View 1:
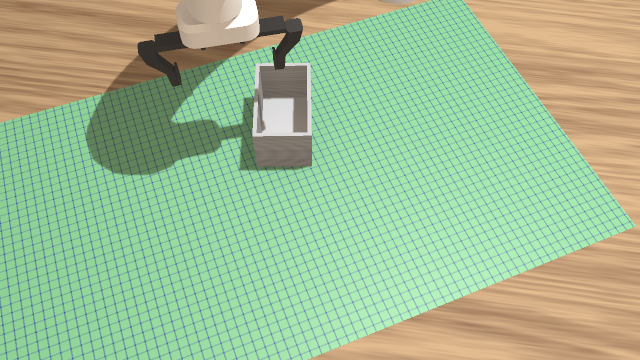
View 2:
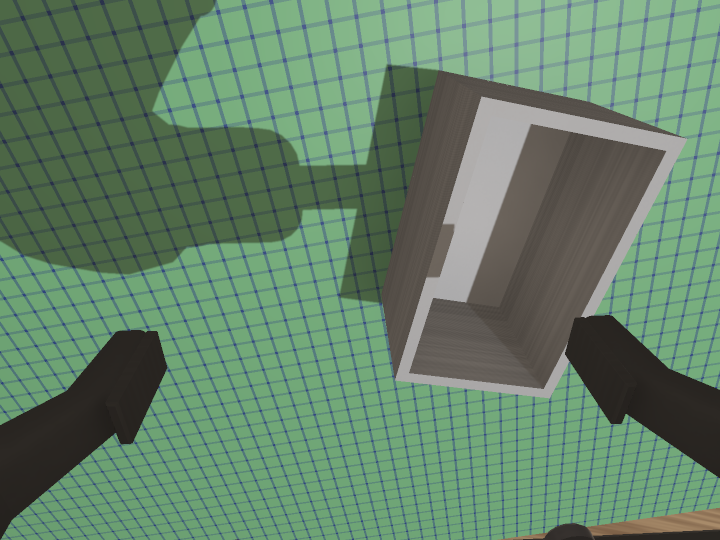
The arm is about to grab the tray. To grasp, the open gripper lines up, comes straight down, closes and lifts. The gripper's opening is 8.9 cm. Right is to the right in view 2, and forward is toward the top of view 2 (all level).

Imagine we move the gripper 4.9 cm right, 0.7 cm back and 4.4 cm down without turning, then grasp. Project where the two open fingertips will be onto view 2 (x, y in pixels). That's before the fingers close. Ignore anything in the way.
(373, 271) and (654, 264)

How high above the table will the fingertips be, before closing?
5.1 cm

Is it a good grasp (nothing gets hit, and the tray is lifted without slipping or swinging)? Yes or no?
Yes

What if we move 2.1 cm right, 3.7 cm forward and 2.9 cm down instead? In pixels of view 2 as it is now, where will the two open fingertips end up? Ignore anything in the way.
(259, 139) and (633, 132)

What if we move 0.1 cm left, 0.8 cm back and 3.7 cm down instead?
(204, 289) and (504, 280)

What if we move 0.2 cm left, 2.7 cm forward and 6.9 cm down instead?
(207, 140) and (487, 135)

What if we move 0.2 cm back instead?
(165, 357) and (566, 343)
